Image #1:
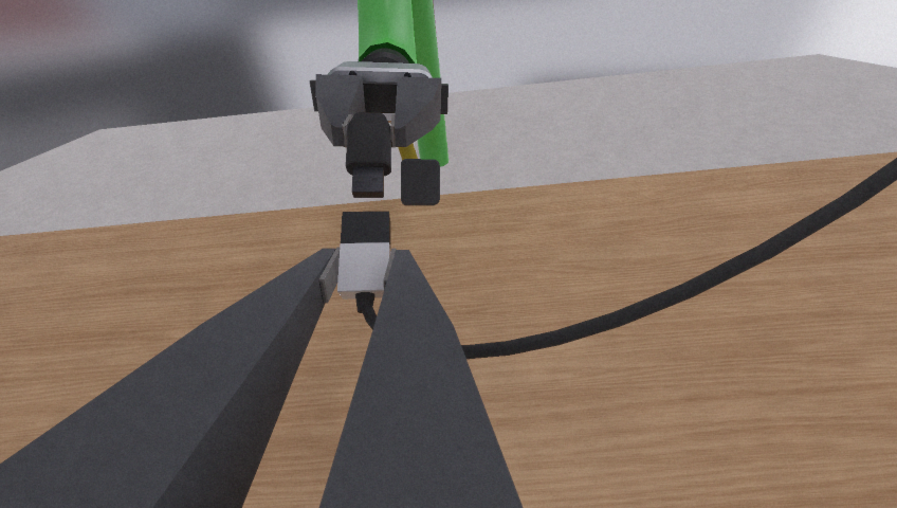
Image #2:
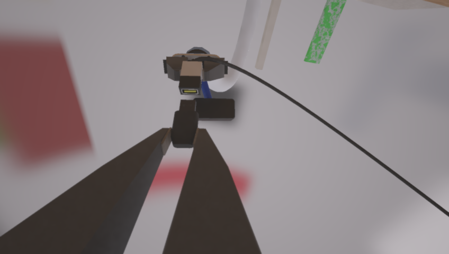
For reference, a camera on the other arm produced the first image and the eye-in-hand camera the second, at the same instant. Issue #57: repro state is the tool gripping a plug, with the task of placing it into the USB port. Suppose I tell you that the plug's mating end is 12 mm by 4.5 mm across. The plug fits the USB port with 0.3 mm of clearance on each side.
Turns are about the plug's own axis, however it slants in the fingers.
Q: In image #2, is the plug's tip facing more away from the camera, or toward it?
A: Away
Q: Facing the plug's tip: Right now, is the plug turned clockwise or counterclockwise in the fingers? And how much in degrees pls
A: 0.0°
